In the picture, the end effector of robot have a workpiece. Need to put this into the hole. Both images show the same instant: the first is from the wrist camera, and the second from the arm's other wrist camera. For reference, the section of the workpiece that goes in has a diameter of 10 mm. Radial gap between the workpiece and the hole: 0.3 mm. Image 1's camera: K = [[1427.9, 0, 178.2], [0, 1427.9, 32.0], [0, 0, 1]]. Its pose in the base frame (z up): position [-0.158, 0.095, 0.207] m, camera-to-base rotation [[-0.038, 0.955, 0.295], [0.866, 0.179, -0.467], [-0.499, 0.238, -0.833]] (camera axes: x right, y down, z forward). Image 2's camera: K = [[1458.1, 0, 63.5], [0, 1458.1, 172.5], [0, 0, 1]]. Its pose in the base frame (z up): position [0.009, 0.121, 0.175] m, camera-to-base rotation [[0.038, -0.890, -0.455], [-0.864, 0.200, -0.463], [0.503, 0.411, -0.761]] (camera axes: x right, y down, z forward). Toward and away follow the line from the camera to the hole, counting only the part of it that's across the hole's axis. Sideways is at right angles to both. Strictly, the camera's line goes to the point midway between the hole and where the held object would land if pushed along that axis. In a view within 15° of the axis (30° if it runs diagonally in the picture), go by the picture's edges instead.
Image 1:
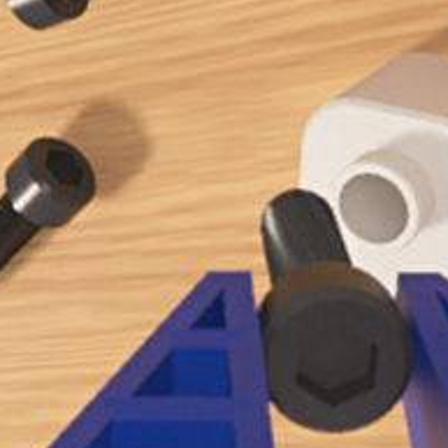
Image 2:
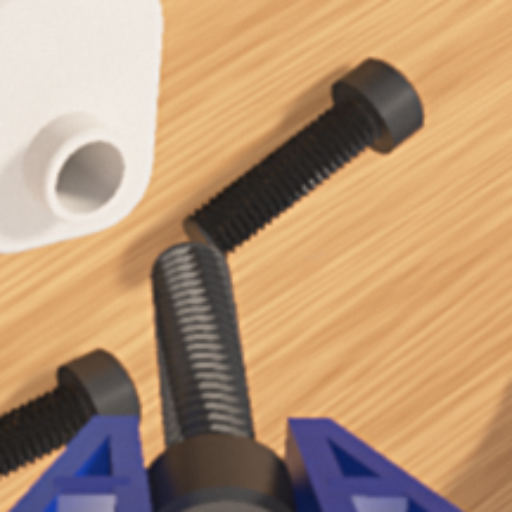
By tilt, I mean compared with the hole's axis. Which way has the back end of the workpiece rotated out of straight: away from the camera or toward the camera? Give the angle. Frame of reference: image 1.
Toward the camera, 25°
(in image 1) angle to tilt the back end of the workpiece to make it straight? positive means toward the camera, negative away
-25°
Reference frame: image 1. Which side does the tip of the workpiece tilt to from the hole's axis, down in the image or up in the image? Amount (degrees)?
Up, 18 degrees
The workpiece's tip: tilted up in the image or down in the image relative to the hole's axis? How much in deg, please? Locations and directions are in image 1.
Up, 18 degrees
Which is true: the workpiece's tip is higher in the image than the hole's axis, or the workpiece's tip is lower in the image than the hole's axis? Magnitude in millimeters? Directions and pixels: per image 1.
Higher, 4.9 mm
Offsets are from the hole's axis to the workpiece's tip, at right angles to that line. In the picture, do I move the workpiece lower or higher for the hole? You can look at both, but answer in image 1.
Move it lower in the picture.
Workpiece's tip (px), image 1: (297, 223)
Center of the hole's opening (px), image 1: (373, 208)
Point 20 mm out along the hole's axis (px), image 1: (312, 262)
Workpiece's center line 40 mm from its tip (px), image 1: (331, 348)
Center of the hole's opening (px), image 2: (90, 177)
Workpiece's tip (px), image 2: (189, 271)
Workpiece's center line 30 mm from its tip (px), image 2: (210, 446)
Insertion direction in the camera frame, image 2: [-0.50, -0.41, 0.76]
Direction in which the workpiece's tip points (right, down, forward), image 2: [0.00, -0.56, 0.83]
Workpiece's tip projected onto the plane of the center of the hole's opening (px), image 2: (106, 203)
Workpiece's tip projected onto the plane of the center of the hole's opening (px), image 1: (357, 174)
